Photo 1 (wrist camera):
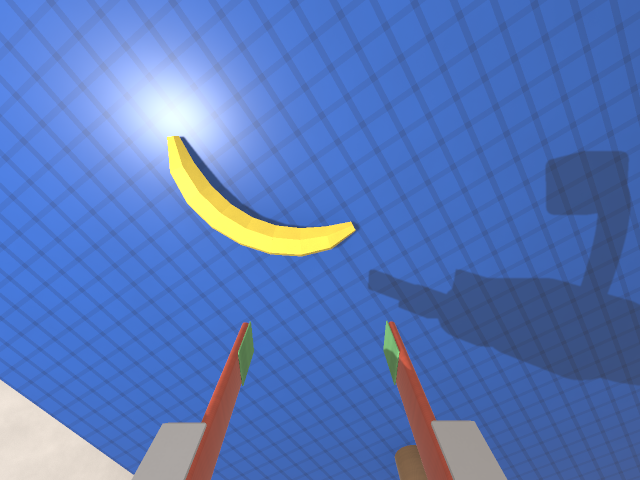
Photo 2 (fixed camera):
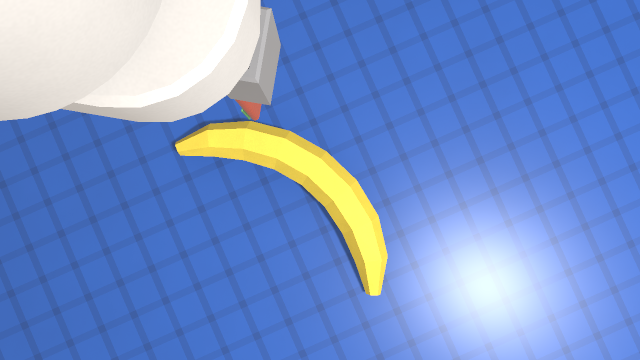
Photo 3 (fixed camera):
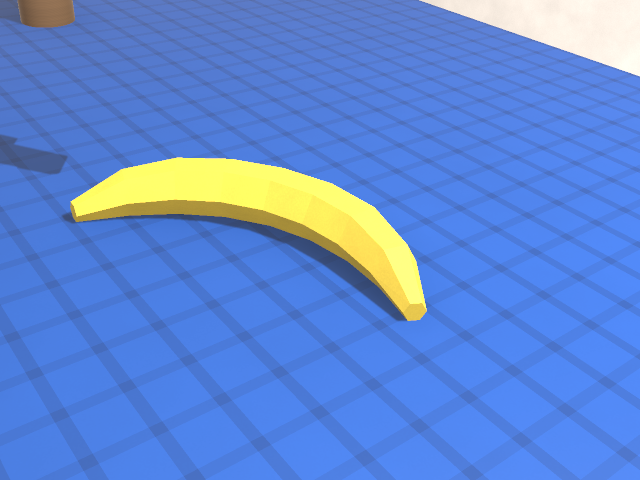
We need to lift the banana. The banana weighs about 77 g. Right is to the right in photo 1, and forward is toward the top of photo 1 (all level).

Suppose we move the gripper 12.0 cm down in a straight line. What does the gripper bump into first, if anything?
The banana
